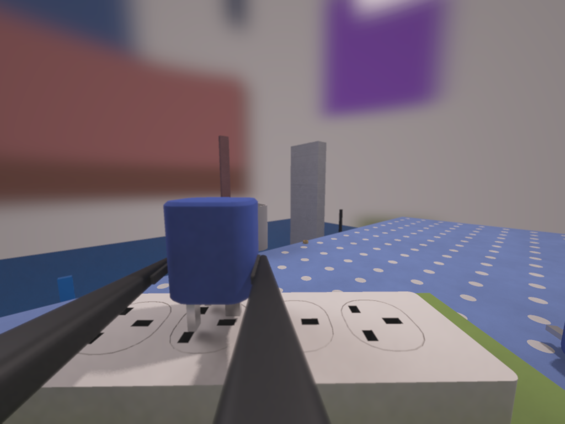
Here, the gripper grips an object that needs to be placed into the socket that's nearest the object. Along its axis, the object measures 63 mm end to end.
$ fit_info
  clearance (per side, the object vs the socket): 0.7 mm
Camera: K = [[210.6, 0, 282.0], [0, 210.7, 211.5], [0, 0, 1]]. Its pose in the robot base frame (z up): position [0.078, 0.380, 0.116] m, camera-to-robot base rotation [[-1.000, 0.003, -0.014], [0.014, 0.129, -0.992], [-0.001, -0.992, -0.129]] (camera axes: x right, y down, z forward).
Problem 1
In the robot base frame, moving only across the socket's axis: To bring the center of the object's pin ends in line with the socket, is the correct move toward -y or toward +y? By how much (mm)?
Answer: 2.5 mm +y

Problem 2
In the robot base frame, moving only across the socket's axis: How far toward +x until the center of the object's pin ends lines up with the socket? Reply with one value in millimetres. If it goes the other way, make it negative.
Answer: 3.4

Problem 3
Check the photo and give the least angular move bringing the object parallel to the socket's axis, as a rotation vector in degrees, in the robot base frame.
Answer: [0, 0, 0]

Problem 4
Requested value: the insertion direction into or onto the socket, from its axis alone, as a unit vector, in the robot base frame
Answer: [0.00, 0.00, -1.00]

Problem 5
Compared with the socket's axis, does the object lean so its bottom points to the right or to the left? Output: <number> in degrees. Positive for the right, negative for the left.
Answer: 0

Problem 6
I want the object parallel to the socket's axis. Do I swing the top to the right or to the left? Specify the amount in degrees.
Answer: 0 deg

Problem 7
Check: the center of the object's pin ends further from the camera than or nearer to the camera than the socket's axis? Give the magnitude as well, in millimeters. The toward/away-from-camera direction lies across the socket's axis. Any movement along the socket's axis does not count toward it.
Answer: 1.3 mm further

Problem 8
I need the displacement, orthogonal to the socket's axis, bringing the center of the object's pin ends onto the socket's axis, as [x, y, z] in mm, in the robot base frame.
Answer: [3.4, 2.5, 0.0]
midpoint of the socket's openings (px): (212, 322)
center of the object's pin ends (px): (220, 314)
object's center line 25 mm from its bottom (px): (218, 271)
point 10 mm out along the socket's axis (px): (211, 305)
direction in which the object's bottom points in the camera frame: [0.00, 0.99, 0.13]
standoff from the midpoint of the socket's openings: 2.9 mm
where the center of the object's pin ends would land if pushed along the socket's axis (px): (220, 319)
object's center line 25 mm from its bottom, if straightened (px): (218, 271)
